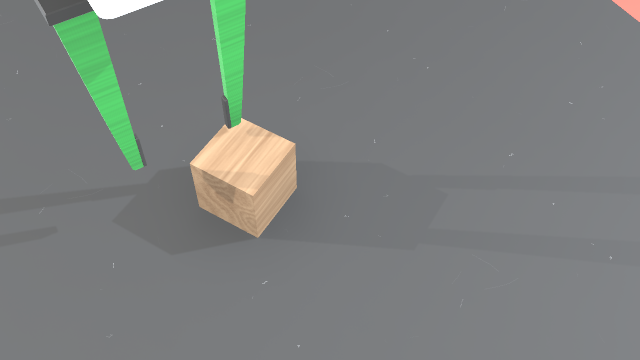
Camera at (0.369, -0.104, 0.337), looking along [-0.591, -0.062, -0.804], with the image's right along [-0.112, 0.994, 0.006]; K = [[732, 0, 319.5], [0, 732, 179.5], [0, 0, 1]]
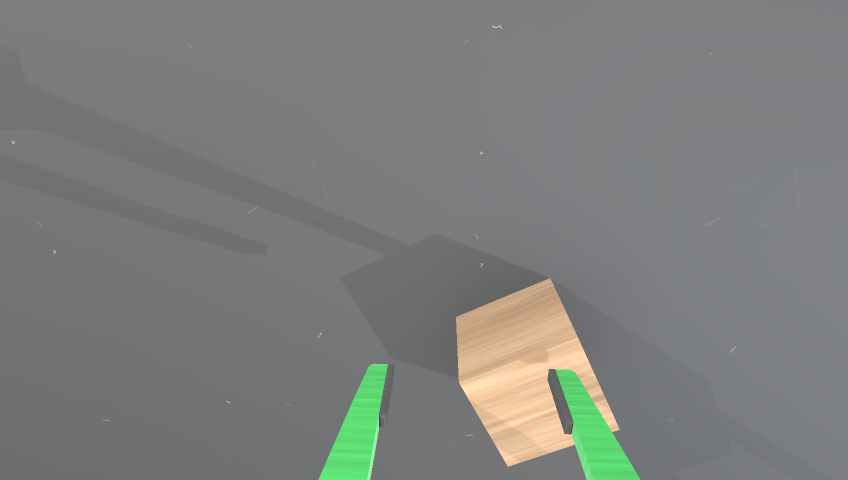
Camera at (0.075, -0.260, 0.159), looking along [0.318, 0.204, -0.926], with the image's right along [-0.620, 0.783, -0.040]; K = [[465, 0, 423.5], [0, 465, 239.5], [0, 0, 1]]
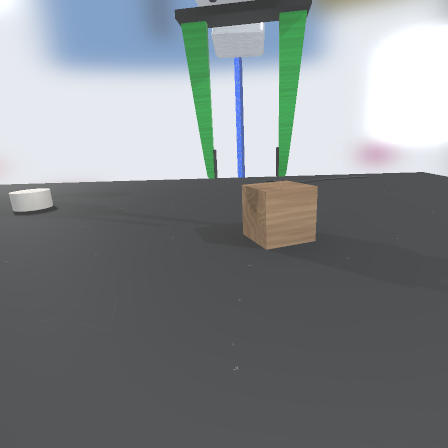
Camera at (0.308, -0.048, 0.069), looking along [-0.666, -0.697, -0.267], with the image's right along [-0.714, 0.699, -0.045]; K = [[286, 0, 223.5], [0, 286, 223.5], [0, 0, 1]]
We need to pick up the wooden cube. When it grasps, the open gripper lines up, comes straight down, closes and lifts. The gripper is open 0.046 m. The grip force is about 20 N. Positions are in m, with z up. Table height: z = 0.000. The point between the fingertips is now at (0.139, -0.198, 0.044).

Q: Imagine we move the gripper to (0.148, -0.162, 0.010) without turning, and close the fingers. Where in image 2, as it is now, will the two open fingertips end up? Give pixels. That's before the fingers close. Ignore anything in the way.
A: (461, 377) and (580, 381)

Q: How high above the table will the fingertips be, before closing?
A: 0.010 m

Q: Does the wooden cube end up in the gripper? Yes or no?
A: No
